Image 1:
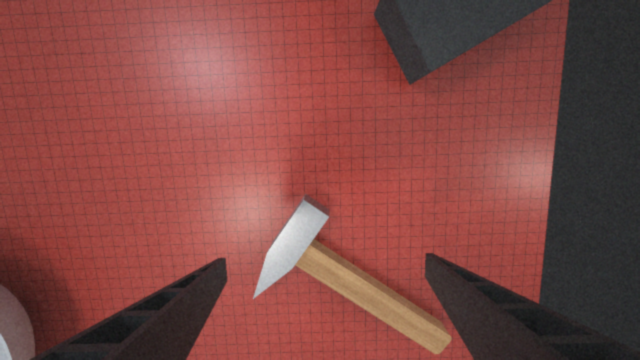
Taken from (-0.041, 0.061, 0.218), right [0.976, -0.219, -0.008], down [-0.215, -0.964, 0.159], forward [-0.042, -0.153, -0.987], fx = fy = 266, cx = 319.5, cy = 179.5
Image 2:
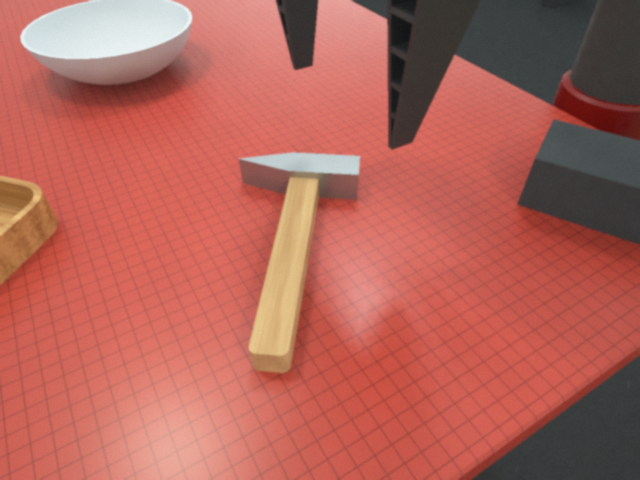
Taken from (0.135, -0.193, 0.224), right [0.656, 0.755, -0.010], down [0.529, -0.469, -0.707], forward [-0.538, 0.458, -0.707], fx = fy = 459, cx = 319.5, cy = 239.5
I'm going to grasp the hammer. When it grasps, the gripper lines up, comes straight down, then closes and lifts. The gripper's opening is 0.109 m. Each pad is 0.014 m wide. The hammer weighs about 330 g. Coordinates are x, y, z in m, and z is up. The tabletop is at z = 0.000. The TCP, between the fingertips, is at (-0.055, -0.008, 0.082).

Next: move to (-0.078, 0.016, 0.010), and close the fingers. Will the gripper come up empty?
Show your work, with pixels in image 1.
Open fingertips: (222, 204) and (357, 200)
Their height above the table: 0.010 m
Way in: clear.
The fingers overlap it by 0.013 m from their tips.
They meet a corner or a slope.
That's too steep for friction to hold.
Answer: Yes
